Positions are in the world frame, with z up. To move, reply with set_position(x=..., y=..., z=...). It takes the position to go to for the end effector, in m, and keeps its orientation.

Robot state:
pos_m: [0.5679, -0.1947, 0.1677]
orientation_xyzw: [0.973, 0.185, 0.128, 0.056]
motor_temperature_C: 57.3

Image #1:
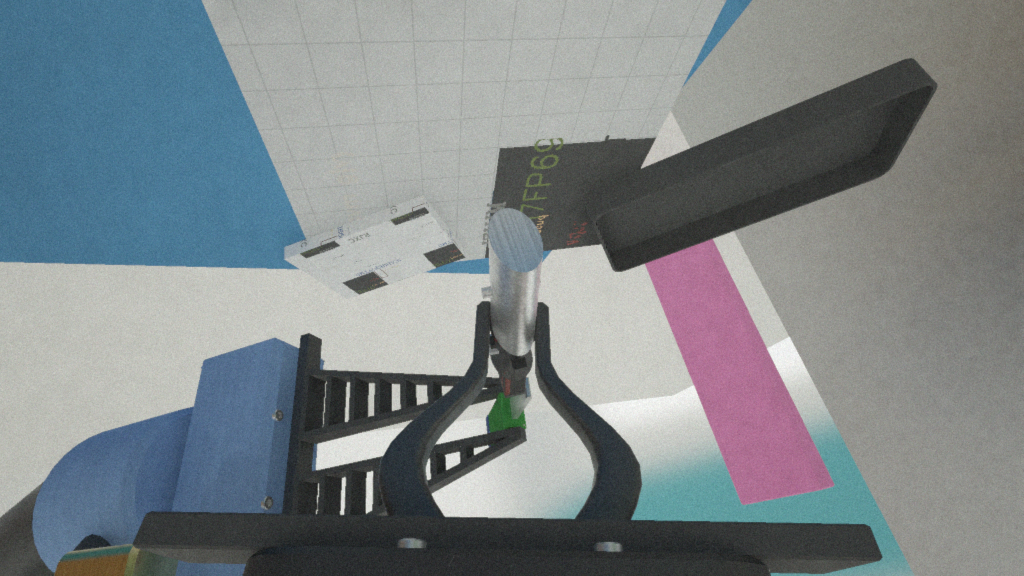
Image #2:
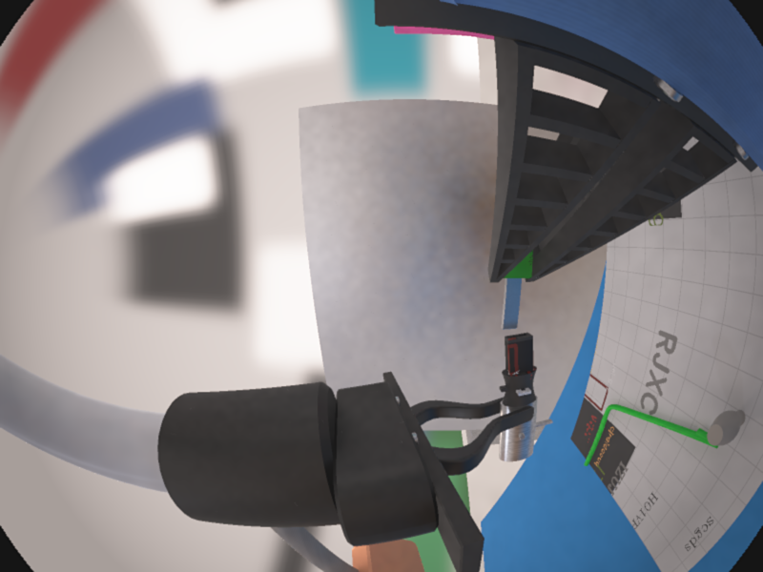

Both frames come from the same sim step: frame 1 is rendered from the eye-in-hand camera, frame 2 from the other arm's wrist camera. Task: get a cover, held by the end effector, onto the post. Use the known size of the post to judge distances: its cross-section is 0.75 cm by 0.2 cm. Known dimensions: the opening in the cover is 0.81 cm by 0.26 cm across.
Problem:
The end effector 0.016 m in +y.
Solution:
set_position(x=0.5679, y=-0.1787, z=0.1677)
